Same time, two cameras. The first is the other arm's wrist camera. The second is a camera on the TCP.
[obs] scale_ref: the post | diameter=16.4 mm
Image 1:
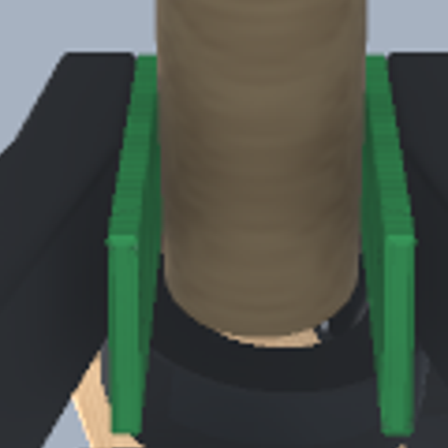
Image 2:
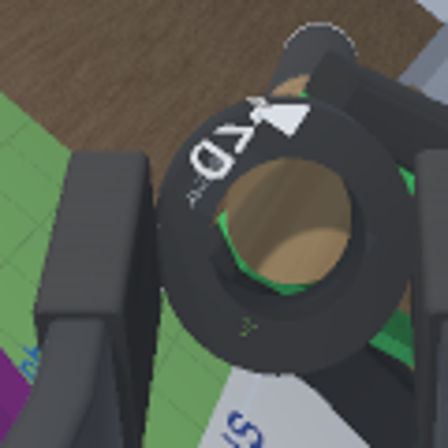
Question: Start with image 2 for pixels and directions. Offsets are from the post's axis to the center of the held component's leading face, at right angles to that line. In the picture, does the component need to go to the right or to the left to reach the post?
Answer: It needs to go to the right.

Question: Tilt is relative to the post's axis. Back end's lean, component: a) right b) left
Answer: a

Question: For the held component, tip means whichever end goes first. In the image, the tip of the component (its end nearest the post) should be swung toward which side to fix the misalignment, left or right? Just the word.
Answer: right

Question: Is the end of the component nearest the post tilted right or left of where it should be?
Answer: left
